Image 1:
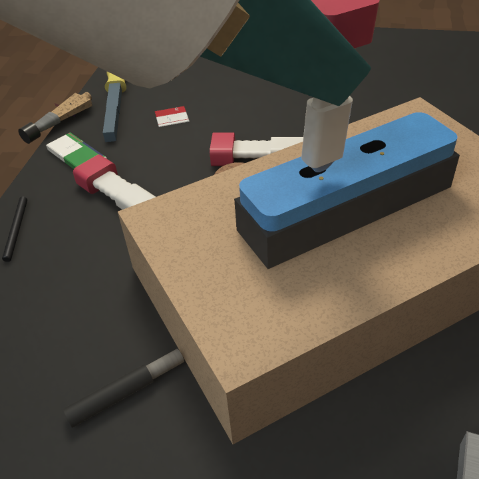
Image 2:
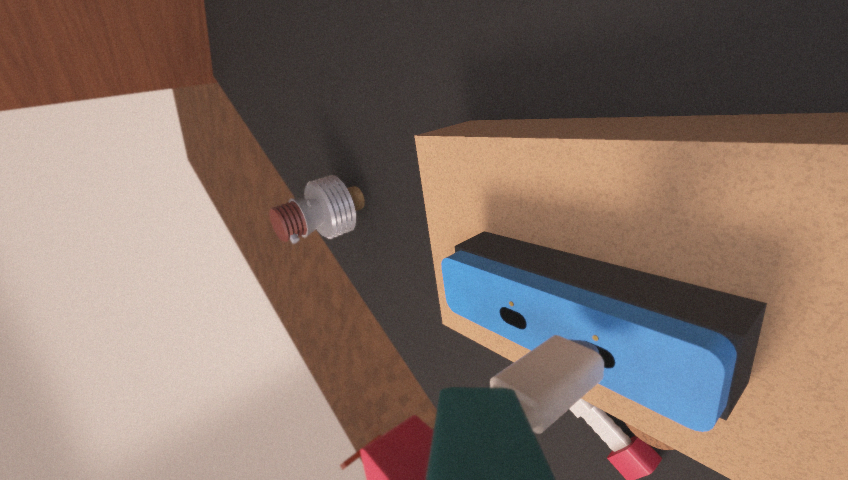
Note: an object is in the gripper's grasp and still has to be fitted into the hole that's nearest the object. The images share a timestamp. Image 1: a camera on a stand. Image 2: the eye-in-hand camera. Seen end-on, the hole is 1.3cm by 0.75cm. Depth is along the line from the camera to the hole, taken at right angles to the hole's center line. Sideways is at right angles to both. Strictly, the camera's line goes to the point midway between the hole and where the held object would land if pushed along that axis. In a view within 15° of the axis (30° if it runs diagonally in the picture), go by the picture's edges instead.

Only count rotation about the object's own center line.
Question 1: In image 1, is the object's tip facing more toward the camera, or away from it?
Away
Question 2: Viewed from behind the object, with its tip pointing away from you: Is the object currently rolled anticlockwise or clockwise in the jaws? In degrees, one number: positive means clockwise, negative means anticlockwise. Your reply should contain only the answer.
-7
